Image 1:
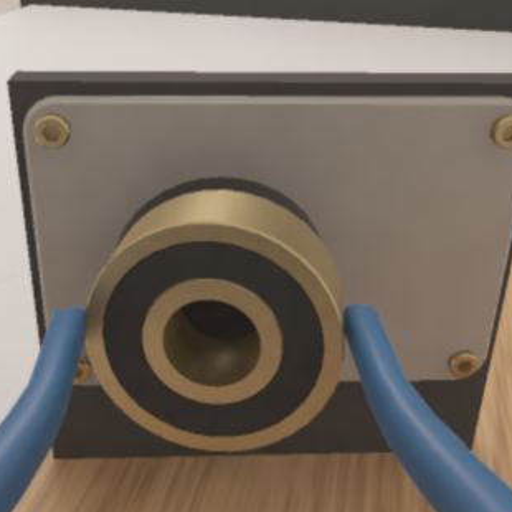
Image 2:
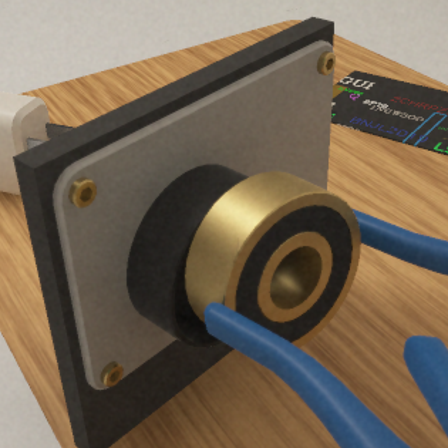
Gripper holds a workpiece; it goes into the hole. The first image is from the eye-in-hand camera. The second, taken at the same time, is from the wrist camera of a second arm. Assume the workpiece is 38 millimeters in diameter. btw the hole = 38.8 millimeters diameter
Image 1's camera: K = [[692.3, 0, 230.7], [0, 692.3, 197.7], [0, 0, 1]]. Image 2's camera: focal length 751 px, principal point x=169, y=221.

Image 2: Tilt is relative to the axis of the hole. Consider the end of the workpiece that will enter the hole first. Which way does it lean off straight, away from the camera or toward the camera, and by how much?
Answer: Away from the camera, 10.4°
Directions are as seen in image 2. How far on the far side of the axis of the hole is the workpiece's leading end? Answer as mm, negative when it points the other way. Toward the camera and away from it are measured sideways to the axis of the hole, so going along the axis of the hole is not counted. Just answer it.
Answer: -6
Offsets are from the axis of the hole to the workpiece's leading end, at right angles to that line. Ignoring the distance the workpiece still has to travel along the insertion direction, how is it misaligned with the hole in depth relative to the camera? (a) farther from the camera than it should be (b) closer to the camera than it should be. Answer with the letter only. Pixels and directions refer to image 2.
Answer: b
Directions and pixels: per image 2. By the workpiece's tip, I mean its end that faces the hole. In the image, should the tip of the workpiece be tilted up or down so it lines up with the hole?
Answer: down
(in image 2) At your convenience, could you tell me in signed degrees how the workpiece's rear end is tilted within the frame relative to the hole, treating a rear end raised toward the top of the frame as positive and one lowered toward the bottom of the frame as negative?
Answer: -3.3°
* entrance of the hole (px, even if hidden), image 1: x=222, y=318
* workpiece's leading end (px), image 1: x=223, y=301
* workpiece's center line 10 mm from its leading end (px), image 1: x=214, y=333
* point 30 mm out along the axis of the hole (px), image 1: x=228, y=445
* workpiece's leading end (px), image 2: x=255, y=253
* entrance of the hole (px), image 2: x=234, y=268
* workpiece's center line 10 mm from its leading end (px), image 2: x=286, y=271
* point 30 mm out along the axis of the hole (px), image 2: x=342, y=328
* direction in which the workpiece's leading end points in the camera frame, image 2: [-0.55, -0.36, 0.75]
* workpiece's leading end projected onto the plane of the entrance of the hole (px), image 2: x=233, y=241
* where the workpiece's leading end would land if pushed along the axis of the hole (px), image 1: x=222, y=279
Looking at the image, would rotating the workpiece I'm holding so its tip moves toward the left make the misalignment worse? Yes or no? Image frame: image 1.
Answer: No
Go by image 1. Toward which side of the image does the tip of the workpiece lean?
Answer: Right
